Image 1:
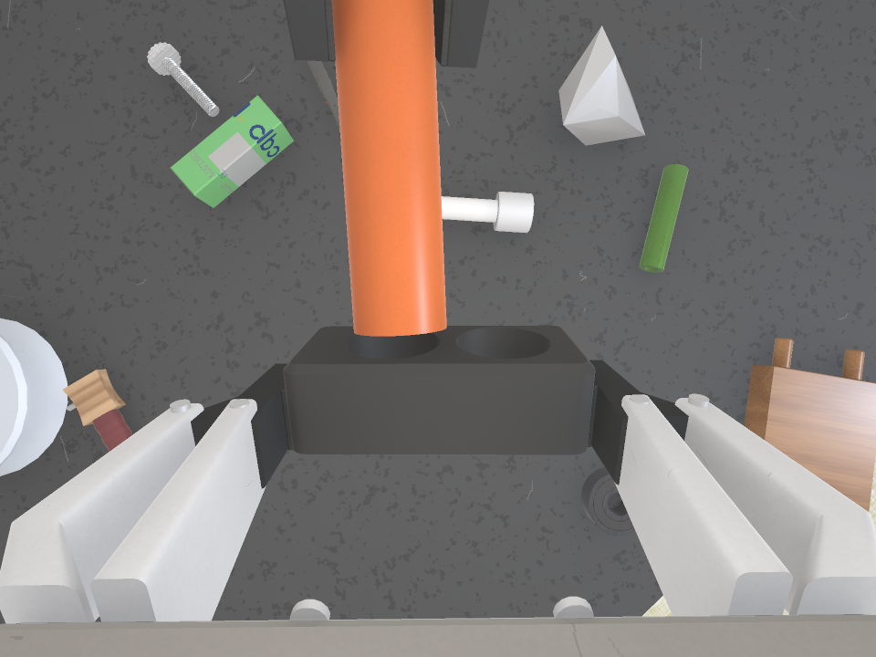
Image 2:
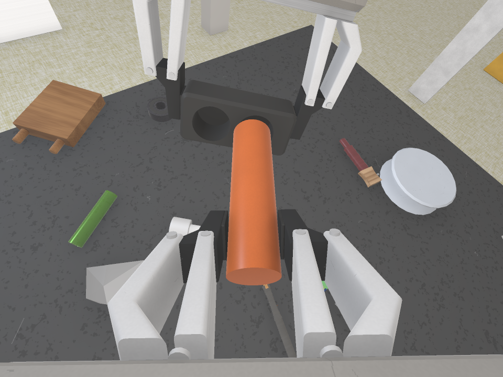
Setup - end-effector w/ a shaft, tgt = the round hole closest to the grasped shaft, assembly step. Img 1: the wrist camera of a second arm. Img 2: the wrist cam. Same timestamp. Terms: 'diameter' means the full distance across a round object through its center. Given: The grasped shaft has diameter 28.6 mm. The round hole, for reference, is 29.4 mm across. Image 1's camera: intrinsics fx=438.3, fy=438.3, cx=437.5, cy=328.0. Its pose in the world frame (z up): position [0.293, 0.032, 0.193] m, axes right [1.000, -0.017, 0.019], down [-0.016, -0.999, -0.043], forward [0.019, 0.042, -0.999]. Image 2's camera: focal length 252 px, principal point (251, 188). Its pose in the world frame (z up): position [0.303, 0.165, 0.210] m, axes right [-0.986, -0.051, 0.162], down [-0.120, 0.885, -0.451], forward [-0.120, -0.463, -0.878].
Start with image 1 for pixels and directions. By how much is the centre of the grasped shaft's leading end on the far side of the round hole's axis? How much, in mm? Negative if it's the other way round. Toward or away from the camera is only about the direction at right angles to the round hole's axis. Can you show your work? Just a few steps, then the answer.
Image 1: tip at (400, 329), round hole at (393, 341)
Image 2: tip at (251, 134), round hole at (254, 132)
Let g be the gap along the axis, d the offset away from image 1's camera, and s the offset to the right in image 1
s ≈ 2.5 mm
In image 1 it looks 3.8 mm out along the axis: 0.94 g + 0.33 d = 3.8
In image 2 it looks 1.2 mm out along the axis: 0.5 g + 0.86 d - 0.12 s = 1.2
Solving: g = 4.3 mm, d = -0.8 mm
=> -0.8
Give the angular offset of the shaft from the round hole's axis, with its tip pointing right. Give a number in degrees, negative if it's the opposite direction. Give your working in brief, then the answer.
Tip at (400, 329)
50 mm back along its center line: (391, 161)
If it were straight, that would be at (394, 156)
The difference has a component of 2.7 px left
At about 3.52 px/mm, that's 2.7 / 3.52 = 0.8 mm
Its back end leans asin(0.8 / 50) = 1° that way, so its tip points right
=> +1
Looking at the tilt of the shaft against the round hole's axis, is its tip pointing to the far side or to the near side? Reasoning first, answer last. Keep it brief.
If it were straight, the shaft would be seen about 72° from end-on
It's seen about 83° from end-on
Its back end leans 83 - 72 = 11° to the far side, so its tip points to the near side
=> Near side
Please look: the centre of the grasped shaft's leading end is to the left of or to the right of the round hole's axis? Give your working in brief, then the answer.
Tip at (400, 329), round hole at (393, 341)
Gap along the axis ≈ 4.3 mm
Pushed straight in, it lands at (401, 342)
Its miss has a component of 8.1 px right
Scale that way ≈ 3.2 px/mm
Offset = 8.1 / 3.2 = 2.5 mm
=> Right
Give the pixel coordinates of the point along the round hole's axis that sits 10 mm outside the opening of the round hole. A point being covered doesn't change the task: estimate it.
(391, 311)
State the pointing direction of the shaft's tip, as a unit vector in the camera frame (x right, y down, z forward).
[0.04, 0.99, 0.13]
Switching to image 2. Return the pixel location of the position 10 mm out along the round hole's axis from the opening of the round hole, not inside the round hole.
(255, 139)
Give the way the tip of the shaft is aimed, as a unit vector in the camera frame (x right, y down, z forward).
[-0.01, -0.80, 0.60]
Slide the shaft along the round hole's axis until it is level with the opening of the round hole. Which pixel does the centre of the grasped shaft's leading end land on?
(251, 131)
